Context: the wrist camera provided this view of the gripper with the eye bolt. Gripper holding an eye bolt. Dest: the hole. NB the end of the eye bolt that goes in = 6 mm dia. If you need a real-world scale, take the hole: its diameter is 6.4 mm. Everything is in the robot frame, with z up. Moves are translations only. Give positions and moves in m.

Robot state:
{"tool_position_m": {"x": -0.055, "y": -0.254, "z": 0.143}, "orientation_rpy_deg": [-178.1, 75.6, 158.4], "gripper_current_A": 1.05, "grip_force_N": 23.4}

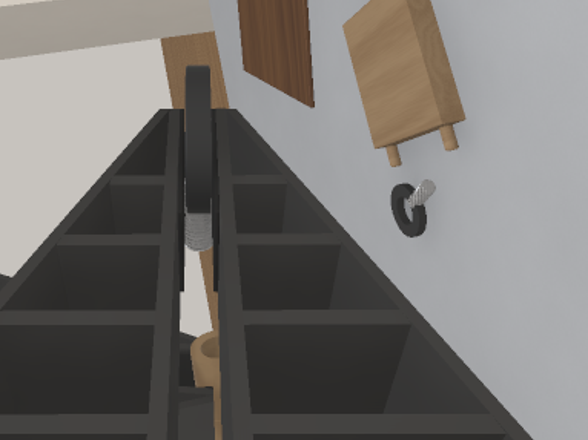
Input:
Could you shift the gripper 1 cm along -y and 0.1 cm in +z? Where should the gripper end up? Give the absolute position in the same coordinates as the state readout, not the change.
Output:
{"x": -0.055, "y": -0.264, "z": 0.144}
